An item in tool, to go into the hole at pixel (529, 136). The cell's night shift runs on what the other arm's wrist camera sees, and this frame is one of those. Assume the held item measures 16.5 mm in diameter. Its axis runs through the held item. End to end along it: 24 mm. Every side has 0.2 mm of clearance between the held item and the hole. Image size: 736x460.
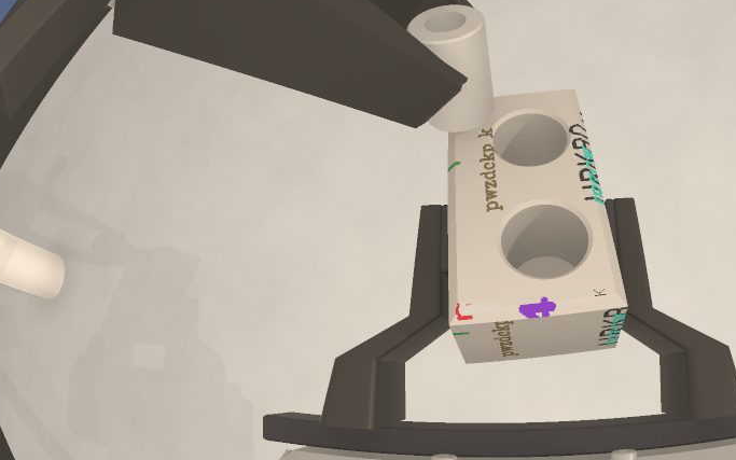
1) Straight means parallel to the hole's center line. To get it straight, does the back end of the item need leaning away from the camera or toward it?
Toward the camera
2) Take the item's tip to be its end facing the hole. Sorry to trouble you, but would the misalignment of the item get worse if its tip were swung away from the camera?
No
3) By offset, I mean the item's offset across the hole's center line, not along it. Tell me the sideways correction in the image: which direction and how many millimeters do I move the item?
Right, 15.1 mm
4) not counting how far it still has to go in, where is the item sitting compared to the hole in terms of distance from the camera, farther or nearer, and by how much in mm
farther, 10.2 mm
